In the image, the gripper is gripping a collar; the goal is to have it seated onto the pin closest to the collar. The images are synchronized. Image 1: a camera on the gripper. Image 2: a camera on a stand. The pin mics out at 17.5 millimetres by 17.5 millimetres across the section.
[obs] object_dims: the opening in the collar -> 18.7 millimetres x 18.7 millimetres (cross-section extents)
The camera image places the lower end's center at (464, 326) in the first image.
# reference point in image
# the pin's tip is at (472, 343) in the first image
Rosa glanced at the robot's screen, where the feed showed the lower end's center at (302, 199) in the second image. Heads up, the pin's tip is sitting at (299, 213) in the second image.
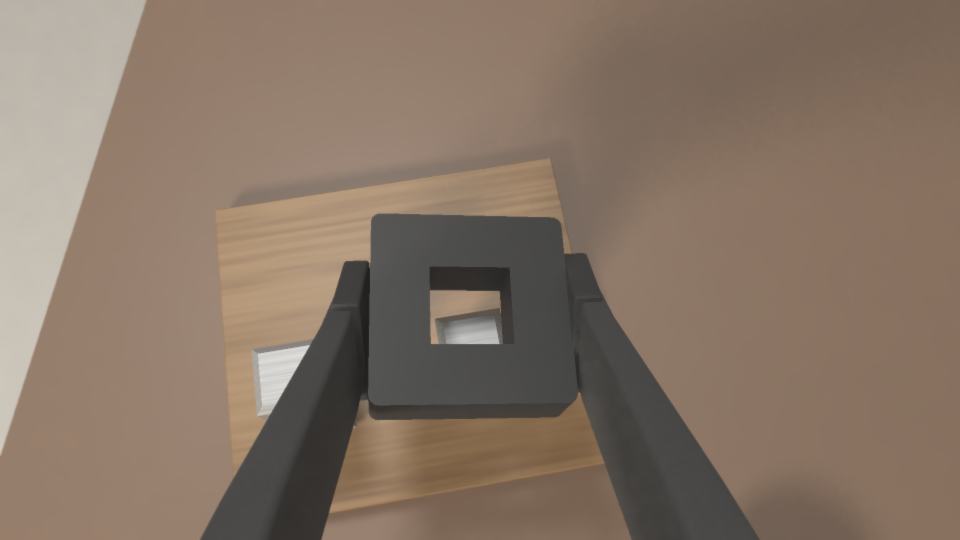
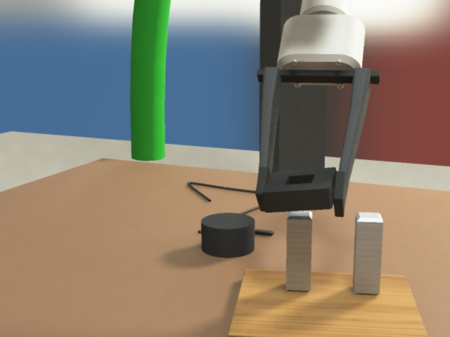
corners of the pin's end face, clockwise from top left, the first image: (442, 322), (493, 314), (503, 364), (451, 373)
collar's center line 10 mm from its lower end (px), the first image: (468, 311)
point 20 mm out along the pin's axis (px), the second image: (300, 185)
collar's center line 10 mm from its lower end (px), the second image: (300, 185)
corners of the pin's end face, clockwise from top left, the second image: (290, 210), (309, 210), (309, 216), (289, 215)
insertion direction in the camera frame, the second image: [0.01, 0.97, 0.22]
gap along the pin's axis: 10.9 mm
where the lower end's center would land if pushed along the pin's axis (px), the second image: (302, 214)
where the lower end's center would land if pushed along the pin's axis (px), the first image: (464, 336)
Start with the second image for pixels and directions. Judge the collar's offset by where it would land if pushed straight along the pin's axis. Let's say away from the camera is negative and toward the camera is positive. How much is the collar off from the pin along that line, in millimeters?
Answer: +2.2 mm
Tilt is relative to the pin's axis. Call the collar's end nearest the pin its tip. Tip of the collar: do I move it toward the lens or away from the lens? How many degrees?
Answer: Toward the lens, 4°
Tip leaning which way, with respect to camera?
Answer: Away from the camera.
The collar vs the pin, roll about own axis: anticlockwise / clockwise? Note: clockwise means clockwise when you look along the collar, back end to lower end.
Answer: clockwise
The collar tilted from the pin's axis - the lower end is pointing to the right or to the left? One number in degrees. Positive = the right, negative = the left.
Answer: 8
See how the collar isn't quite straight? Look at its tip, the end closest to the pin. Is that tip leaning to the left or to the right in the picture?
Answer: Right
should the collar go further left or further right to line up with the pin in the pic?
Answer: further left
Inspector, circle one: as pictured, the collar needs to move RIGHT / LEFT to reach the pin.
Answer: Left
